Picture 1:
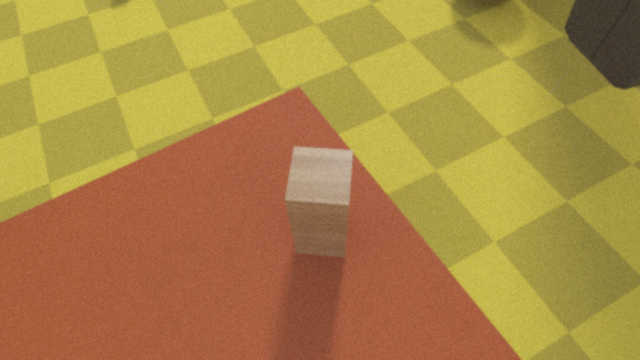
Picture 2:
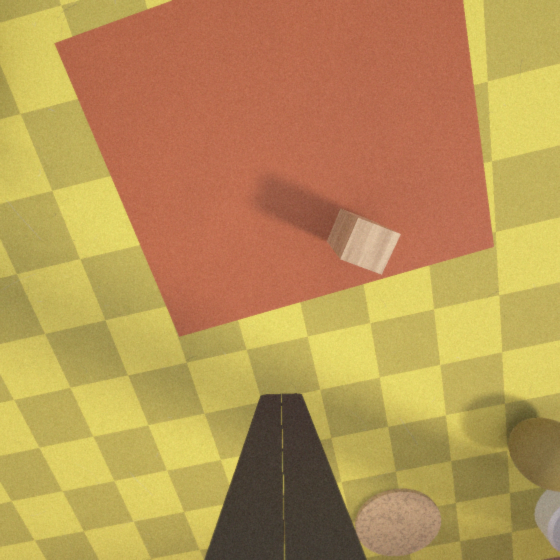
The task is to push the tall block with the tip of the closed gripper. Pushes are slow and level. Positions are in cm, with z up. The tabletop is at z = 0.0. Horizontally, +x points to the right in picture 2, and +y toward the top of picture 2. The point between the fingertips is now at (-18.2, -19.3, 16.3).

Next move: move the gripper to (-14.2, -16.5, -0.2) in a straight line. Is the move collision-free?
No
